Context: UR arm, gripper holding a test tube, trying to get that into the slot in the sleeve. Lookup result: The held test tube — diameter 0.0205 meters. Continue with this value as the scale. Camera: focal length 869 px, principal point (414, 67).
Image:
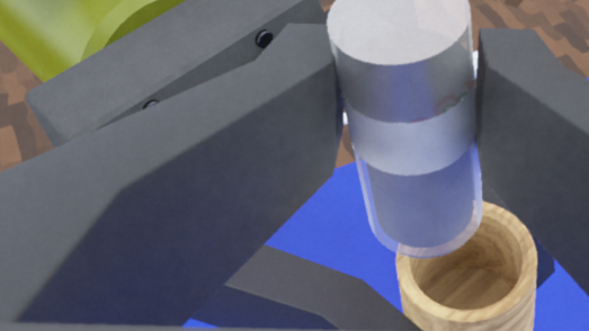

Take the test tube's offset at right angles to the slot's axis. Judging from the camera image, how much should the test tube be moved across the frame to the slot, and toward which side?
6.7 mm toward the right
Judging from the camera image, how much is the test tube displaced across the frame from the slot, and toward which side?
6.7 mm toward the left
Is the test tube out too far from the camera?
Yes
